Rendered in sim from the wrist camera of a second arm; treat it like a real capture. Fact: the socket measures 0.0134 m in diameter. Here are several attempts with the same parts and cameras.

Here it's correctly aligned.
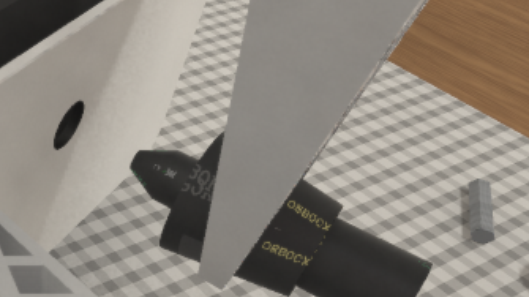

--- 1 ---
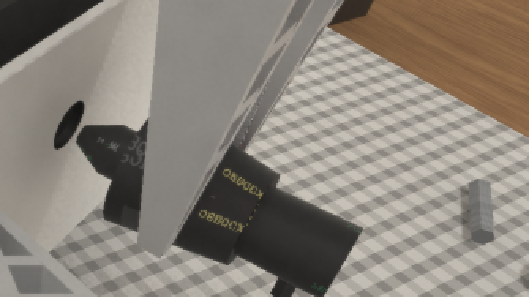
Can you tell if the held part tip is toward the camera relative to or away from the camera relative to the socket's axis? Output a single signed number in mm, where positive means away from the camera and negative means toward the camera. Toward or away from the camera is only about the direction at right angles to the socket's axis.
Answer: -5.0
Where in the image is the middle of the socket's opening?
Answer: (69, 125)
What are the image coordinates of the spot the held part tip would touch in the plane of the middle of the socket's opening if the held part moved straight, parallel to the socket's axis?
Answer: (61, 124)

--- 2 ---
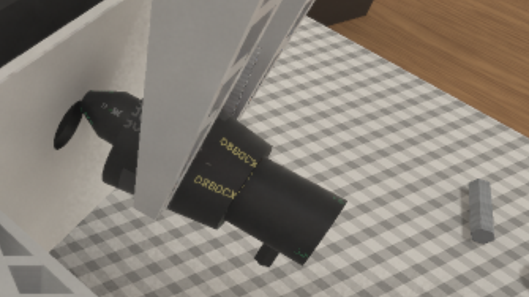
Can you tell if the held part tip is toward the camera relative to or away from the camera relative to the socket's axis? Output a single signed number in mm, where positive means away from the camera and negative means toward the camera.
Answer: 0.6
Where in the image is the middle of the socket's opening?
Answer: (69, 125)
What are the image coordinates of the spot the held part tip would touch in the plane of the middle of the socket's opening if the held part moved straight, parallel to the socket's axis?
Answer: (84, 98)

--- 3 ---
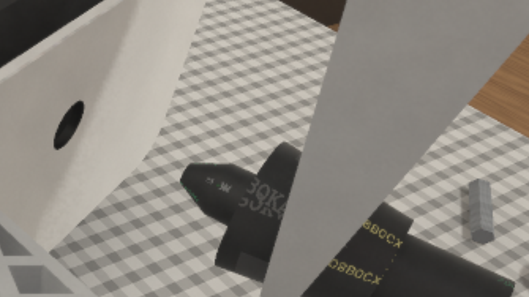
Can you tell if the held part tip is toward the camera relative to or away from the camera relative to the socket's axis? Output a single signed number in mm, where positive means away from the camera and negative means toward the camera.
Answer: -2.0
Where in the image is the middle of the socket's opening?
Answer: (69, 125)
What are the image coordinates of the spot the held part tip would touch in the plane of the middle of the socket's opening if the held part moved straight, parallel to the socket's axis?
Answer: (71, 115)

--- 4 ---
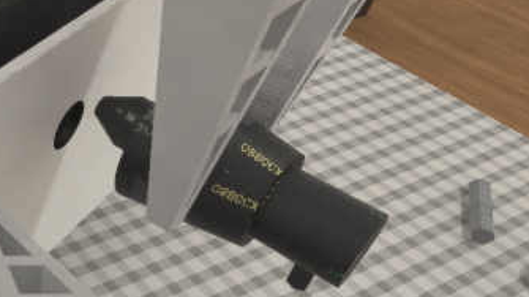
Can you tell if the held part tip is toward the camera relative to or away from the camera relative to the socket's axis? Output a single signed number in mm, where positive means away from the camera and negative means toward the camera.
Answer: -9.1
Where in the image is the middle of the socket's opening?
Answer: (69, 125)
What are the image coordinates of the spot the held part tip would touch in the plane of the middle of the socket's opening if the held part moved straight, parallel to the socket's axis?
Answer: (72, 91)

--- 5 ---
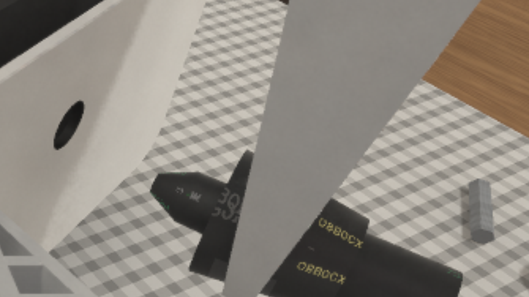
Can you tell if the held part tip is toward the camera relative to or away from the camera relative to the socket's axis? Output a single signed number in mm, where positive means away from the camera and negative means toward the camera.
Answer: 2.0
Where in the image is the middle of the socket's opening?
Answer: (69, 125)
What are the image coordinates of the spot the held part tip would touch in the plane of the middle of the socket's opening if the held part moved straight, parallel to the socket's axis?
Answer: (65, 136)

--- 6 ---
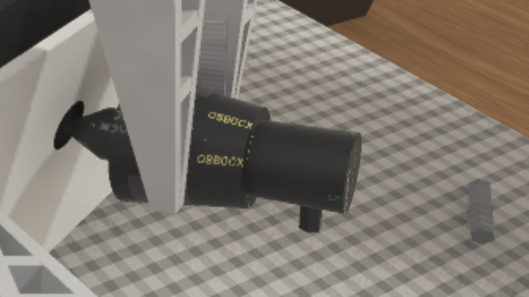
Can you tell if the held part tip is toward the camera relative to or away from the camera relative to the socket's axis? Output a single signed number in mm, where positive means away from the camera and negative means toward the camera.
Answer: -0.1
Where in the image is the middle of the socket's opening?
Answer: (69, 125)
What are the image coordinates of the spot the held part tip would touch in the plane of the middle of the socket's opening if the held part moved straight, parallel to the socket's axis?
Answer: (69, 124)
